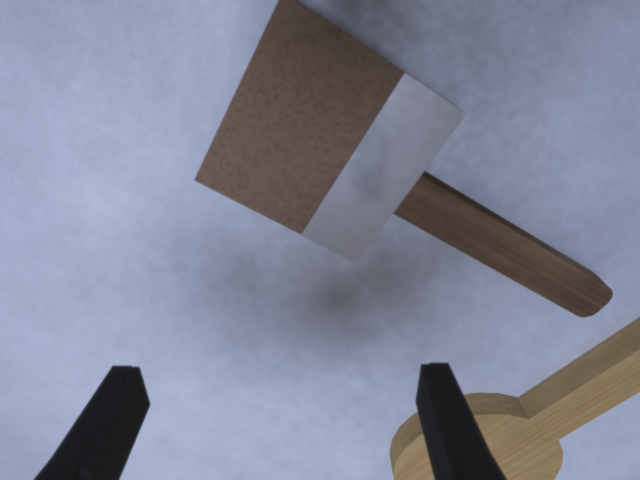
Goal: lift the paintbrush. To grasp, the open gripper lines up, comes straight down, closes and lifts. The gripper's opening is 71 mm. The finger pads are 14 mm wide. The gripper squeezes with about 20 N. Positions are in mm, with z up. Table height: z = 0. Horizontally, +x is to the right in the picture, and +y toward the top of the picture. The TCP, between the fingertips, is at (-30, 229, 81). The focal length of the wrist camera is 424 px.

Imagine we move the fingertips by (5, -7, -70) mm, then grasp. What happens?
A finger catches its edge, and pushes it aside.
